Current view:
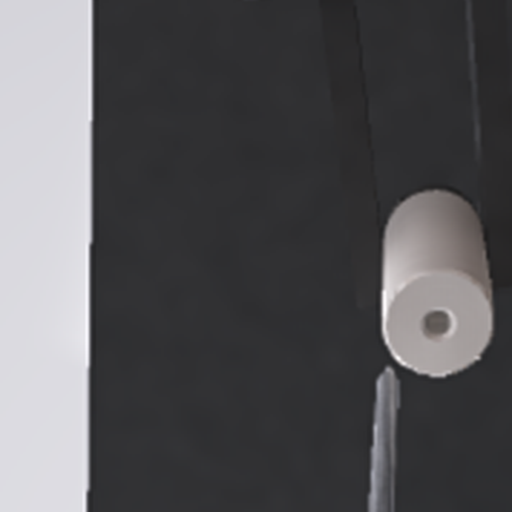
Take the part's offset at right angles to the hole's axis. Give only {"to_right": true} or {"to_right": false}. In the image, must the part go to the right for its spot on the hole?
{"to_right": true}

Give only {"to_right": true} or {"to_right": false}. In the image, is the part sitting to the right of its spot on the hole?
{"to_right": false}

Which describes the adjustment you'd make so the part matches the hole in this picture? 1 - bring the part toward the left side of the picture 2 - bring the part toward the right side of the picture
2

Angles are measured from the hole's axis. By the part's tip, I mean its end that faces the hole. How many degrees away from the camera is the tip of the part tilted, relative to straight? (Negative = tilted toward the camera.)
-3°

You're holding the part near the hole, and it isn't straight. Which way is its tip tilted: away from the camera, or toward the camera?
toward

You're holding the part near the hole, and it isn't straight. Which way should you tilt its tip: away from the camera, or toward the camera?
away
